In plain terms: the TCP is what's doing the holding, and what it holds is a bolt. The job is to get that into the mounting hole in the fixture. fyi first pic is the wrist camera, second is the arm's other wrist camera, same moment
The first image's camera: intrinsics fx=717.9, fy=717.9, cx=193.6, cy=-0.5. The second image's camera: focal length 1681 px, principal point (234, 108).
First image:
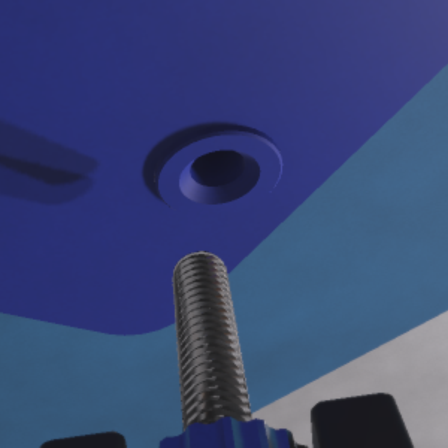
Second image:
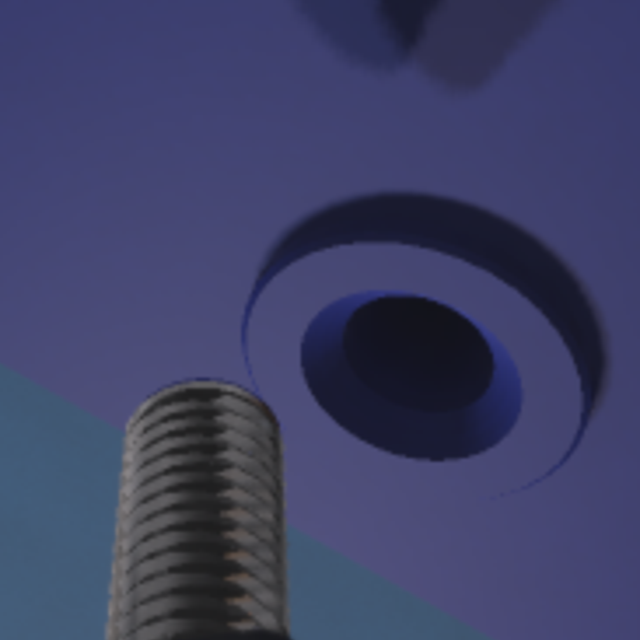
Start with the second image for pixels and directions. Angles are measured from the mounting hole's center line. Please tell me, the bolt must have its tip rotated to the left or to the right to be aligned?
To the right.

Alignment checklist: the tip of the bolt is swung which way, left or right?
left

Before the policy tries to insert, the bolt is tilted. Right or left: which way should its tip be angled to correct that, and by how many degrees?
Right, 16 degrees

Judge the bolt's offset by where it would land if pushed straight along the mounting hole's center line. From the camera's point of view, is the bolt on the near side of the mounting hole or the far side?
The near side.

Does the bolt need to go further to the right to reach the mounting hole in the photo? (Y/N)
Y

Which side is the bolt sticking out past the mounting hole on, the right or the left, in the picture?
left

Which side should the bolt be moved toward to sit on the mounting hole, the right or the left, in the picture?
right

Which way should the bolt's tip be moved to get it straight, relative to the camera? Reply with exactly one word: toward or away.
toward

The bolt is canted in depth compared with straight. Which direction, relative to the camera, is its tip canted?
Away from the camera

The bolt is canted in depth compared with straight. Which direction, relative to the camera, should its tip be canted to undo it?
Toward the camera
